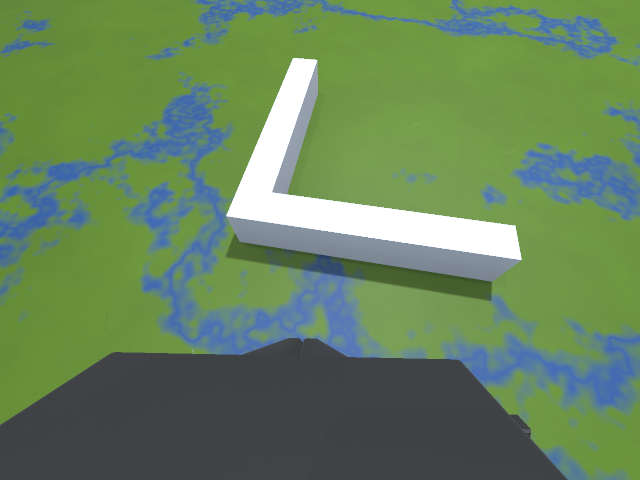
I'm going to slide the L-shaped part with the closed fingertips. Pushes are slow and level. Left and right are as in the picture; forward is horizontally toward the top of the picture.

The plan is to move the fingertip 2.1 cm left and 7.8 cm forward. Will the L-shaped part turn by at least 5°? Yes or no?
Yes
